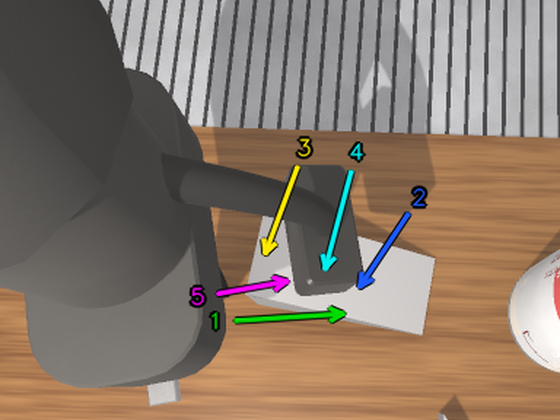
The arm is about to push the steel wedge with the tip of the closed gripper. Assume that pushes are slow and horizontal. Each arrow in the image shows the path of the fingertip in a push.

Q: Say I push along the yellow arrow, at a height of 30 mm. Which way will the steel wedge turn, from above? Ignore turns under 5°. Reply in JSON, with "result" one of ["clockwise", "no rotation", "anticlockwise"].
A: {"result": "anticlockwise"}
